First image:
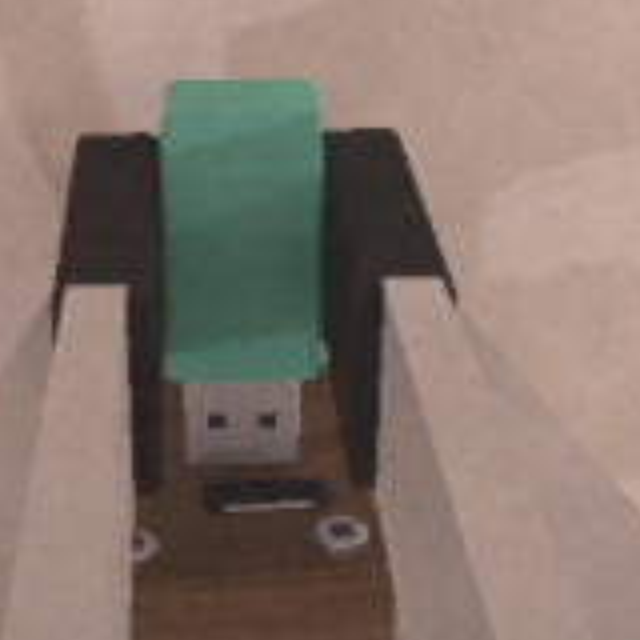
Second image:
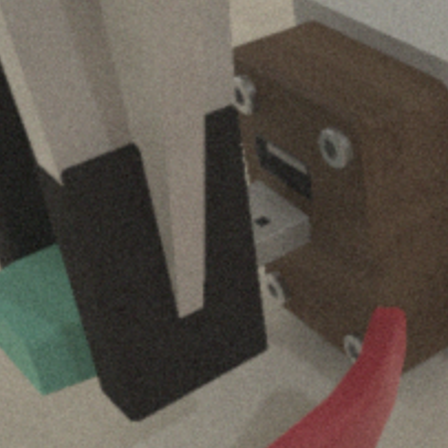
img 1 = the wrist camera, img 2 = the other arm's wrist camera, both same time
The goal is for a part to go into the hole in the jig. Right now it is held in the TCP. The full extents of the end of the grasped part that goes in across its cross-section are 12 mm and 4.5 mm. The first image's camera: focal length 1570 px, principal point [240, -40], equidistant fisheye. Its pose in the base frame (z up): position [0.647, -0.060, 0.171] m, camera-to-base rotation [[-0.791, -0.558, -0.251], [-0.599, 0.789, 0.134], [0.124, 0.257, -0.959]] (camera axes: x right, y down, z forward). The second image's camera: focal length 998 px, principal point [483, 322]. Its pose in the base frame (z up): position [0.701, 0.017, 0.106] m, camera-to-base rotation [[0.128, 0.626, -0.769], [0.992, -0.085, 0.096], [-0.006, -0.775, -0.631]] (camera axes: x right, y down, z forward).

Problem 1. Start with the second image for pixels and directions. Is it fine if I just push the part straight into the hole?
Not yet. Twist the part 4.8° counterclockwise, as seen from its back end. Shift the part 5.9 mm toward the top of the picture and 1.5 mm to the near side. Then slide it straight in.
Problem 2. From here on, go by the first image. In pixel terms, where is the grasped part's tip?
[241, 454]
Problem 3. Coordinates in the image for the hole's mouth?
[268, 496]
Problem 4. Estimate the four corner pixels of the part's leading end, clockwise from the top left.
[185, 444], [295, 441], [298, 464], [186, 466]
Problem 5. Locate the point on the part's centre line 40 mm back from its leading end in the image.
[240, 109]
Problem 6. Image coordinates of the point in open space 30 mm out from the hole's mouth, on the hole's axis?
[274, 242]
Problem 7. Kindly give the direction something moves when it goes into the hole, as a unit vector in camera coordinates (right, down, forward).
[-0.01, 0.97, 0.26]
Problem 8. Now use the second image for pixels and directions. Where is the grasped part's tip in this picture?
[285, 210]
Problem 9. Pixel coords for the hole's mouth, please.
[282, 165]
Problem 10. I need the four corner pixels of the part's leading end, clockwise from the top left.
[259, 179], [310, 216], [312, 241], [262, 204]
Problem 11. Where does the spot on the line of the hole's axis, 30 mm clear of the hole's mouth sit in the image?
[87, 249]
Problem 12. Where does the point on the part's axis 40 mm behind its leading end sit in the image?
[19, 335]
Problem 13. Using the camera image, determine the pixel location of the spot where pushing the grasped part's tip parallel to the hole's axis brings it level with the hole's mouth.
[296, 205]
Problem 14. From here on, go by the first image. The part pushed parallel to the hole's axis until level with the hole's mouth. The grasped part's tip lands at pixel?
[241, 468]
